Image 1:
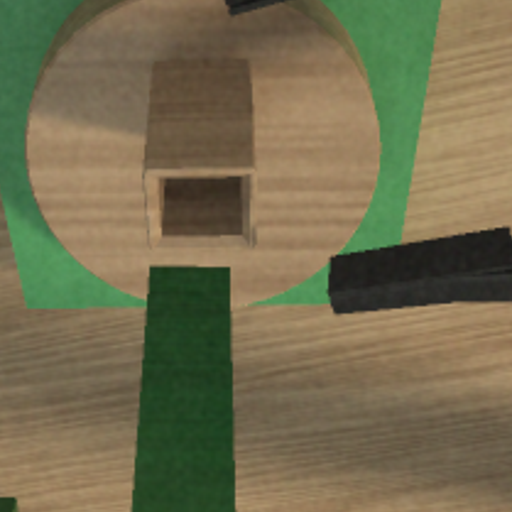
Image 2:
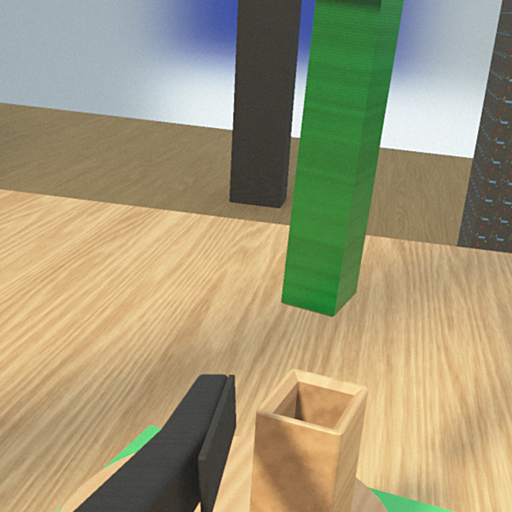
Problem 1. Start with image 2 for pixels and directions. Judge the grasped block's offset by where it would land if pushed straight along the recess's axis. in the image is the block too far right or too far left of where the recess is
too far left
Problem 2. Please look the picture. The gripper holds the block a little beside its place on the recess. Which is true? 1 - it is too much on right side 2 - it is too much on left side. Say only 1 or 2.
2
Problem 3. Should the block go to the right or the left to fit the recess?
It should go to the right.
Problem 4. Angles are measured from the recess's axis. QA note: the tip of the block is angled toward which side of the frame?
Left
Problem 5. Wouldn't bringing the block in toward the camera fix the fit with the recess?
Yes
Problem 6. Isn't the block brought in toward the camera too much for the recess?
No
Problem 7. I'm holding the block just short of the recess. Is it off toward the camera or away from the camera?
It's off away from the camera.
